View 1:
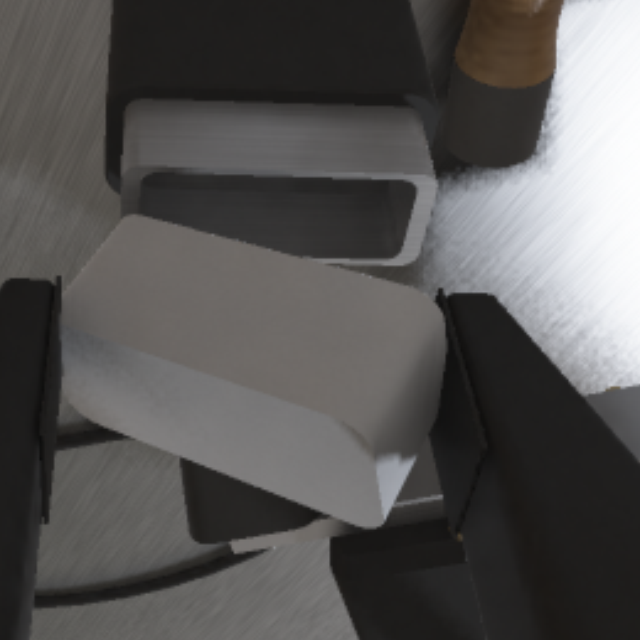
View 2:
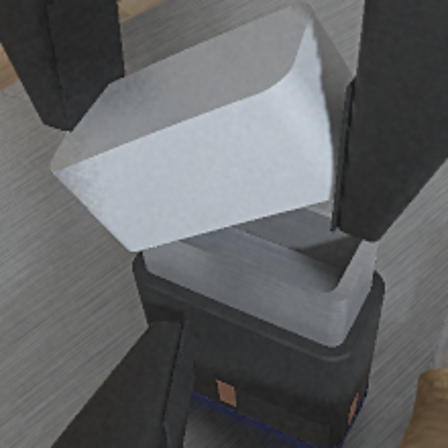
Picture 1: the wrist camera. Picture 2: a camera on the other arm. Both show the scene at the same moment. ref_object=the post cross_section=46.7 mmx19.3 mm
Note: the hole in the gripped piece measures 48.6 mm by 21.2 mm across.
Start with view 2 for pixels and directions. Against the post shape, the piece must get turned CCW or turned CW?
CW

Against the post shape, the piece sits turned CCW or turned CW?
CCW

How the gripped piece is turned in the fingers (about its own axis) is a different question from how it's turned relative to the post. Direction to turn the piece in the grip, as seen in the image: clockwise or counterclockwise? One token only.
clockwise

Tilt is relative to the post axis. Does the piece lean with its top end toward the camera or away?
away

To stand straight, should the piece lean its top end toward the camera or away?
toward

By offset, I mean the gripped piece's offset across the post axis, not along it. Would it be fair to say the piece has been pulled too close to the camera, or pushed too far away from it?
pulled

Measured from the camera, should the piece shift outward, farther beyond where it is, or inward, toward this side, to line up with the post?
Outward

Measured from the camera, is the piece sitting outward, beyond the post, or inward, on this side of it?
Inward

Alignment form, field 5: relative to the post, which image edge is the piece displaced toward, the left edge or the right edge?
Left edge

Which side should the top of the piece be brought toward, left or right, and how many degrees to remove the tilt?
Right, 29.3°

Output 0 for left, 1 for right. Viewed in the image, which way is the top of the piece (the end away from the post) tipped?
0
